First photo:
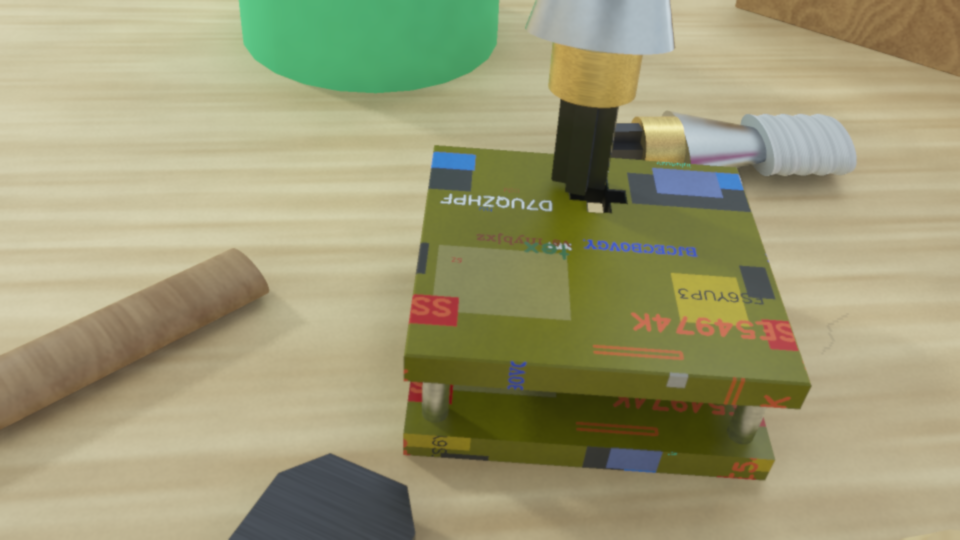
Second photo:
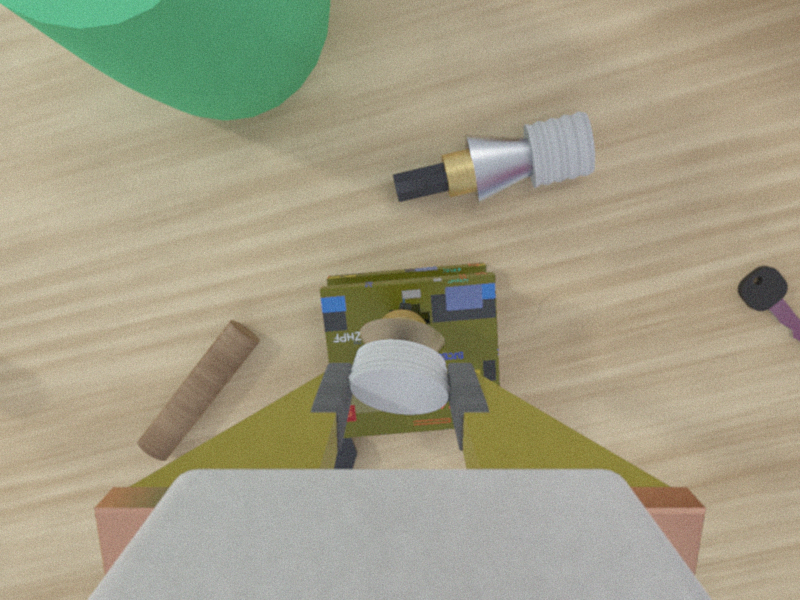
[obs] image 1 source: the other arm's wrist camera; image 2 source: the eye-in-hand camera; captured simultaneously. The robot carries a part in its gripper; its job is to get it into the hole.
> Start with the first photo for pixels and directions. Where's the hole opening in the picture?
(597,194)
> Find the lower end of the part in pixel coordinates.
(579,180)
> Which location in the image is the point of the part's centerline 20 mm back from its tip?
(590,95)
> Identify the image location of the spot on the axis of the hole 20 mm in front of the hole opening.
(613,113)
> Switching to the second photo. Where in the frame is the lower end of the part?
(403,316)
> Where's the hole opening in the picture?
(414,319)
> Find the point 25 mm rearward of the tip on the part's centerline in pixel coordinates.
(402,333)
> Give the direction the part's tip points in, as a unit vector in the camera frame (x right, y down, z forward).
[0.02, -0.19, 0.98]
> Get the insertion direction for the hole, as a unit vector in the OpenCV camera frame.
[-0.01, -0.25, 0.97]
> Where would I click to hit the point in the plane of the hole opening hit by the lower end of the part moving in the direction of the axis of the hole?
(403,315)
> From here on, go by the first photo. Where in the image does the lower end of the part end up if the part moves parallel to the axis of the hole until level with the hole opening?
(577,188)
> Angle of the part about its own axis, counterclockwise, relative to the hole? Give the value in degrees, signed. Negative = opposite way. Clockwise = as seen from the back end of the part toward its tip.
-13
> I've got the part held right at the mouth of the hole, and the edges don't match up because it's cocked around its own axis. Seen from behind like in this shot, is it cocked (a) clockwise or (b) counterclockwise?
a
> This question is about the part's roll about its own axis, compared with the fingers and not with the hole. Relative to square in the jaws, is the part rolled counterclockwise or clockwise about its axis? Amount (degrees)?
8° clockwise
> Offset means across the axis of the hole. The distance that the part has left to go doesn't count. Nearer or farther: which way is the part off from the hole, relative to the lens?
Farther
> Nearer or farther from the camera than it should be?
farther
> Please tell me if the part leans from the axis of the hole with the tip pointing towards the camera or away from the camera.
towards
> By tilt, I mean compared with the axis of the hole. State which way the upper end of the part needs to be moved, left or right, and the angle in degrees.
Right, 2 degrees
